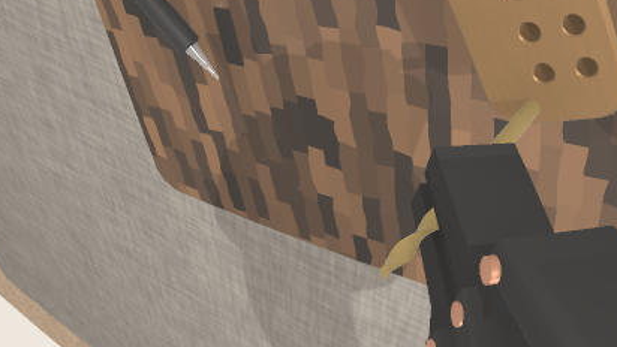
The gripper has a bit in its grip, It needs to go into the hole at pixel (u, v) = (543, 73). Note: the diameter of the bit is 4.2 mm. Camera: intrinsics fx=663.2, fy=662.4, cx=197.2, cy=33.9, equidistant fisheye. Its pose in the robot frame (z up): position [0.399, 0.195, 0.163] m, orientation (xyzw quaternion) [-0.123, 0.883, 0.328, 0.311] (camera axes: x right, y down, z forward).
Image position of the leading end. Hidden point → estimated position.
(533, 106)
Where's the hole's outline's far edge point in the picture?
(539, 81)
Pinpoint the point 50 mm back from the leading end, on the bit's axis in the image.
(420, 235)
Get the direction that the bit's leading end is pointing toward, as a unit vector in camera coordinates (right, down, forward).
[0.75, -0.43, 0.50]
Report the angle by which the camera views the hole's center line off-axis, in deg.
37.2 deg
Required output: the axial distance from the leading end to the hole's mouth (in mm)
0.4 mm
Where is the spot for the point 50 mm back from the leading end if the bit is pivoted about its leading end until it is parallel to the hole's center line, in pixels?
(454, 257)
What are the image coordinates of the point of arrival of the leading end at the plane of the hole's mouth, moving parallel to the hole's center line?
(533, 105)
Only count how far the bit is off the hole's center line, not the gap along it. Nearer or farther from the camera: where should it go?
nearer
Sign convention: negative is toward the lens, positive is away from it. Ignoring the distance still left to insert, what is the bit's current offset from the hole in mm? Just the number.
9.9
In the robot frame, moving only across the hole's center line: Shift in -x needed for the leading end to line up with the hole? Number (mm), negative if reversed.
-1.3
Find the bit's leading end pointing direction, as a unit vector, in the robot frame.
[-0.16, -0.01, -0.99]
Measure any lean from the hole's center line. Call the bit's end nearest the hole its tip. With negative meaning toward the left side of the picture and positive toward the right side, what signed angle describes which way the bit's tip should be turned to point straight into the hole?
-9.4°
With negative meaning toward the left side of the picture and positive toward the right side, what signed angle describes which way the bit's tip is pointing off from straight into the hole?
+9.4°
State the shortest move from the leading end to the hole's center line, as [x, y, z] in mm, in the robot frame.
[1.3, -9.8, 0.0]
